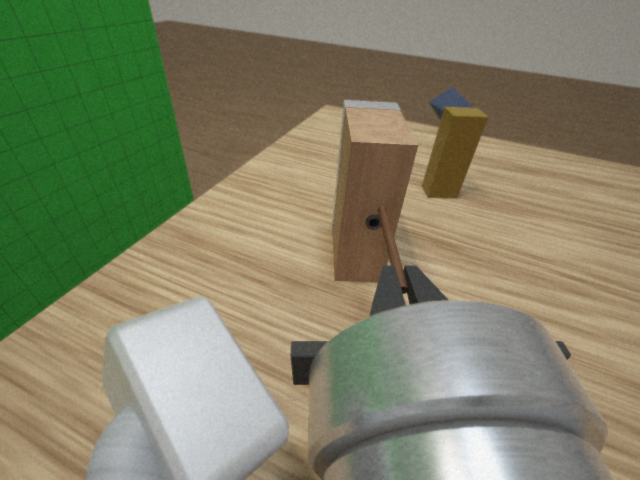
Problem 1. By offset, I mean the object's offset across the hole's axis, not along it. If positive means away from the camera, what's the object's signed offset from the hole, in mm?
-9 mm

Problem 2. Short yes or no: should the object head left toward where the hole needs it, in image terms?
Yes

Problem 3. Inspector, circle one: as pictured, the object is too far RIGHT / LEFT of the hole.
Right
